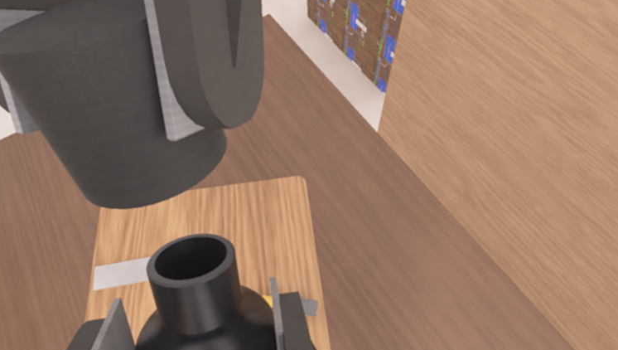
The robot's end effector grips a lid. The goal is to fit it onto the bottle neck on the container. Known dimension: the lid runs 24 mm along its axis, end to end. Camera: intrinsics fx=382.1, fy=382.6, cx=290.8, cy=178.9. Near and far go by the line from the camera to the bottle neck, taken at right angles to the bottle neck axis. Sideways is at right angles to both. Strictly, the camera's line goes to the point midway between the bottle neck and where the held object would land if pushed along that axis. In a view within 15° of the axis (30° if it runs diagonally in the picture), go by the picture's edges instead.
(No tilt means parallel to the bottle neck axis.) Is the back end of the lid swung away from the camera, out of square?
No

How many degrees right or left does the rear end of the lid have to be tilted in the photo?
10° right.

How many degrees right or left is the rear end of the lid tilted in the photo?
10° left.

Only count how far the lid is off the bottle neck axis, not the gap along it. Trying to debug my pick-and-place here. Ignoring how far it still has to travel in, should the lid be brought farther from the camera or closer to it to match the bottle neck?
Farther

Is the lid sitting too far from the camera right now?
No

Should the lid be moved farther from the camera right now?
Yes

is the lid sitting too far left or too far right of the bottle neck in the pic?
too far left
